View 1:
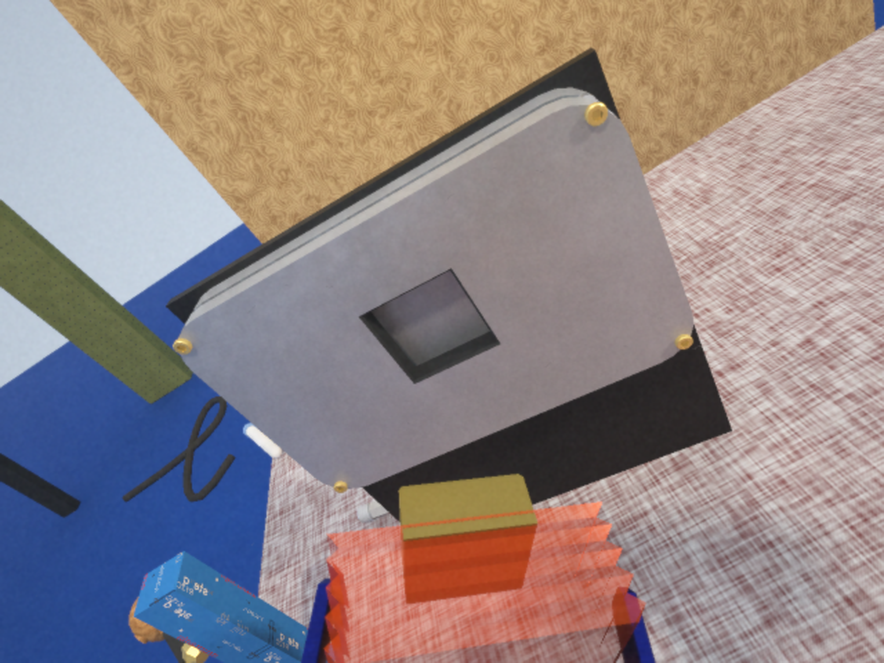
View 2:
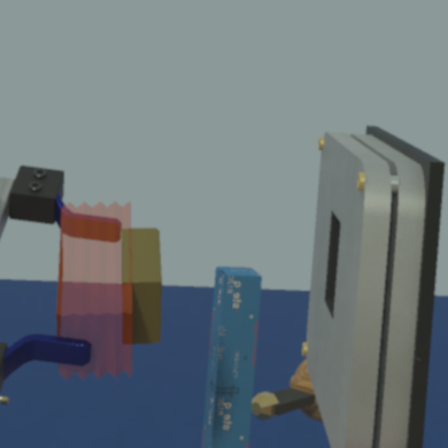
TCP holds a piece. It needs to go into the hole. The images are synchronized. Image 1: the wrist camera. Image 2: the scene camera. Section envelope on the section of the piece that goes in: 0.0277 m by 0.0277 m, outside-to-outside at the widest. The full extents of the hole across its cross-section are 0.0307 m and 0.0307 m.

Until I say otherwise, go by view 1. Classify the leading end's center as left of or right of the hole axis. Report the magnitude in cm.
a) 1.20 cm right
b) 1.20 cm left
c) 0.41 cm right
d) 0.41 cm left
c
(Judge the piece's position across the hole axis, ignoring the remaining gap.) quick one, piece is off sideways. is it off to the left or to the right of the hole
to the right
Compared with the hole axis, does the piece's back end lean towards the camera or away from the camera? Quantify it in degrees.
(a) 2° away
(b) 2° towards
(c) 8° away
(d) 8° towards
a
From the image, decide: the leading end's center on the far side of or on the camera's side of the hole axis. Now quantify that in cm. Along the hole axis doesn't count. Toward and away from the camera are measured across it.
Far side, 1.14 cm
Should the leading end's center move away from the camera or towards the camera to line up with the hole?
Towards
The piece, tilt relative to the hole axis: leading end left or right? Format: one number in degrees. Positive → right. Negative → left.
-6
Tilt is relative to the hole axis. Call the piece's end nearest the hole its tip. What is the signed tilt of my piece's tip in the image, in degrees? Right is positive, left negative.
-6°
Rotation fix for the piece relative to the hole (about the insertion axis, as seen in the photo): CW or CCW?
CCW
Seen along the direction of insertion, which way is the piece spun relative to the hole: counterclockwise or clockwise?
It's spun clockwise.
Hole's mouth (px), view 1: (431, 330)
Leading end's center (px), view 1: (458, 514)
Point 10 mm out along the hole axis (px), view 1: (432, 350)
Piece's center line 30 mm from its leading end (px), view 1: (484, 649)
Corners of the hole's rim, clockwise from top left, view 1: (362, 317), (450, 271), (497, 343), (415, 381)
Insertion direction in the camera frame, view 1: [-0.04, -0.59, 0.80]
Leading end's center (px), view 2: (160, 284)
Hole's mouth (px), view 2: (332, 263)
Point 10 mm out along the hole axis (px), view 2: (303, 261)
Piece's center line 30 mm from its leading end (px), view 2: (72, 287)
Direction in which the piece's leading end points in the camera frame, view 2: [0.99, -0.01, 0.11]
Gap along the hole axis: 5.85 cm
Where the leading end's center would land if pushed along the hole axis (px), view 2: (329, 296)
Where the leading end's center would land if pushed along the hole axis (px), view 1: (446, 358)
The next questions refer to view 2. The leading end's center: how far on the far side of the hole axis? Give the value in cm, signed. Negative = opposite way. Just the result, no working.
+0.37
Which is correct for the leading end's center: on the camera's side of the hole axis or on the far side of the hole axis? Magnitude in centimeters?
Far side, 0.37 cm
